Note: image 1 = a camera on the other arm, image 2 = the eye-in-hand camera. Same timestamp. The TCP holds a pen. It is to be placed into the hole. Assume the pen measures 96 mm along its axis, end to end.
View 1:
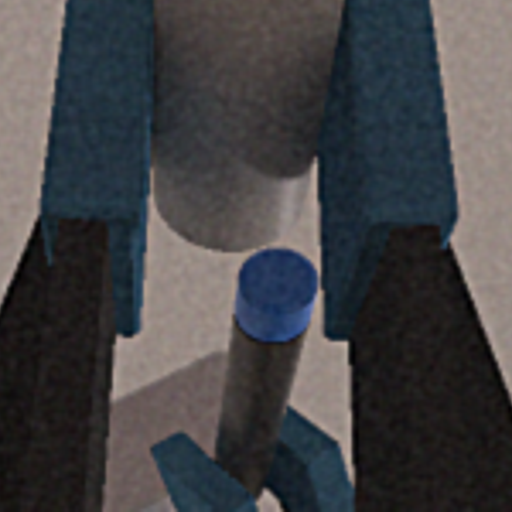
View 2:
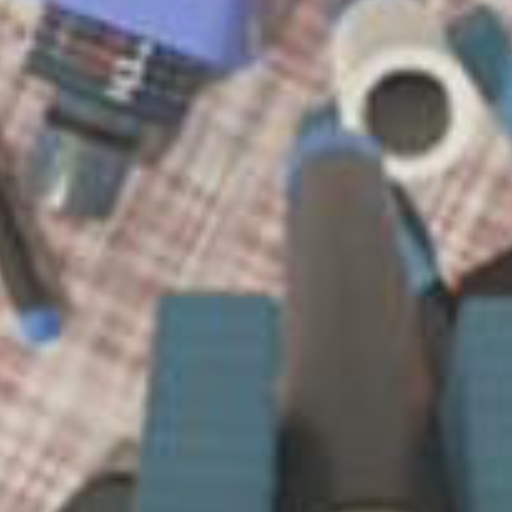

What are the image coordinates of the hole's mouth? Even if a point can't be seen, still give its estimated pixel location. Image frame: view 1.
(229, 187)

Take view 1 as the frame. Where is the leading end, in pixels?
(279, 276)

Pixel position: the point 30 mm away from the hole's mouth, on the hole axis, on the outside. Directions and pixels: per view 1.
(215, 319)

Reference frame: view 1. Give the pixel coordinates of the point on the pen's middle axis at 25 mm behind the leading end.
(262, 360)

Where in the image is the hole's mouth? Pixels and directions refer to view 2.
(409, 113)

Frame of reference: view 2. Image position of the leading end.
(336, 173)

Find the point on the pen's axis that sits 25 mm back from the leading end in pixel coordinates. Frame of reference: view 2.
(342, 248)

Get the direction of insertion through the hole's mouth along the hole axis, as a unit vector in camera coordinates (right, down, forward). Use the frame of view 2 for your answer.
[0.05, -0.08, 1.00]

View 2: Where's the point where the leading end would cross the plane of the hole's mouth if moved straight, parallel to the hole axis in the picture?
(330, 113)

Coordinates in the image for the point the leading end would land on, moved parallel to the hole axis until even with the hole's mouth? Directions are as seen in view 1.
(302, 149)

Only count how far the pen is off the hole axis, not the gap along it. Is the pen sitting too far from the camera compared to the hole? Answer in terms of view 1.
Yes
